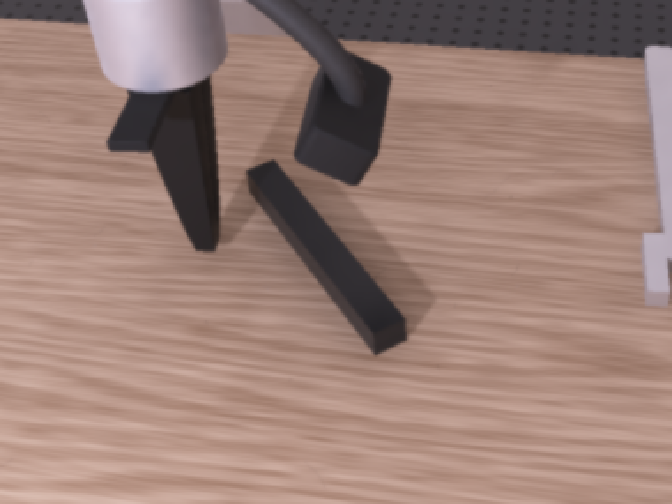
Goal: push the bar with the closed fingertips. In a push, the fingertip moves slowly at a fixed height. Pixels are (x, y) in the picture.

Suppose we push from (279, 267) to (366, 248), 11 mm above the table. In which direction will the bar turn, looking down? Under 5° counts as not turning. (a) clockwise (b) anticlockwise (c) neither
b
